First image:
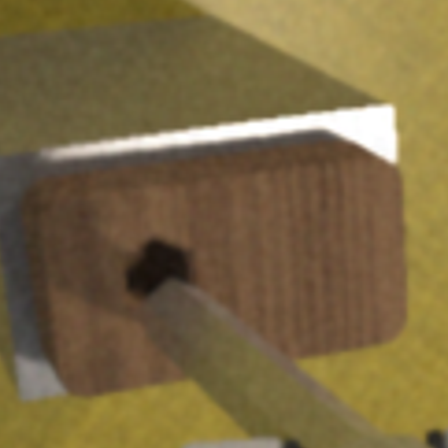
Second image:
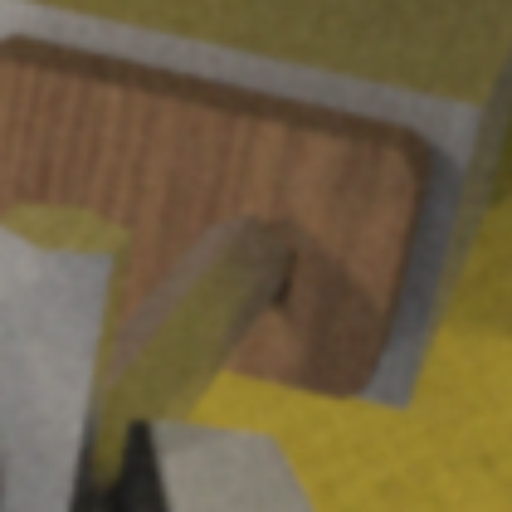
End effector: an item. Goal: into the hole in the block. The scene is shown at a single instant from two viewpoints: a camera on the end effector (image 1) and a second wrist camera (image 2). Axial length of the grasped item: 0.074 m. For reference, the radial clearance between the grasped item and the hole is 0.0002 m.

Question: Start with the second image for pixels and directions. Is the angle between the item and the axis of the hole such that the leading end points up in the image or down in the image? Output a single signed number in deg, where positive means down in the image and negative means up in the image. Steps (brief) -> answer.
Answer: Leading end at [245, 255]
50 mm back along its center line: [94, 448]
If it were straight, that would be at [116, 420]
The difference has a component of 30.4 px down in the image
At about 12.19 px/mm, that's 30.4 / 12.19 = 2.5 mm
Its back end leans asin(2.5 / 50) = 3° that way, so its leading end points up in the image
Final answer: -3

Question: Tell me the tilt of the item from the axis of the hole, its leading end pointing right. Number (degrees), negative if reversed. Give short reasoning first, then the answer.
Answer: Leading end at [245, 255]
50 mm back along its center line: [94, 448]
If it were straight, that would be at [116, 420]
The difference has a component of 22.3 px left
At about 12.59 px/mm, that's 22.3 / 12.59 = 1.8 mm
Its back end leans asin(1.8 / 50) = 2° that way, so its leading end points right
Final answer: +2

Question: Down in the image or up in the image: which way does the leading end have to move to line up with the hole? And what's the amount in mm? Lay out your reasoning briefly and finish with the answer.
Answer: Leading end at [245, 255], hole at [252, 268]
Gap along the axis ≈ 6.3 mm
Pushed straight in, it lands at [257, 239]
Its miss has a component of 29.5 px up in the image
Scale that way ≈ 9.57 px/mm
Offset = 29.5 / 9.57 = 3.1 mm
Final answer: down, 3.1 mm
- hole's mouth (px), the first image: [158, 275]
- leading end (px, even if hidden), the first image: [174, 312]
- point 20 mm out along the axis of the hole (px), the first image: [200, 322]
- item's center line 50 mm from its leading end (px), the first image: [311, 433]
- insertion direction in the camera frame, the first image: [-0.39, -0.38, 0.84]
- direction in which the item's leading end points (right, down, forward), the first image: [-0.41, -0.32, 0.85]
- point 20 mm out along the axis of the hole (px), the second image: [210, 324]
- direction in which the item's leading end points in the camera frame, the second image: [0.28, -0.38, 0.88]
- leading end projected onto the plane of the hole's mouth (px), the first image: [161, 298]
